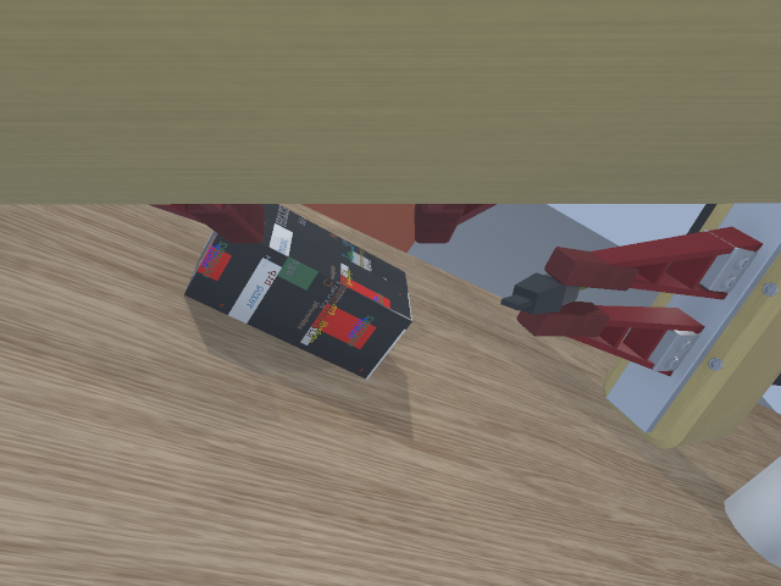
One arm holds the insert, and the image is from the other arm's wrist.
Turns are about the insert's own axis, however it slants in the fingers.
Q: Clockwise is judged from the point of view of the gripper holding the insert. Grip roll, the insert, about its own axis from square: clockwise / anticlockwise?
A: Clockwise
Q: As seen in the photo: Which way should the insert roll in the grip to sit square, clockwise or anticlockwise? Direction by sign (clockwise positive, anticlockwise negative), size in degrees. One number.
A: 14
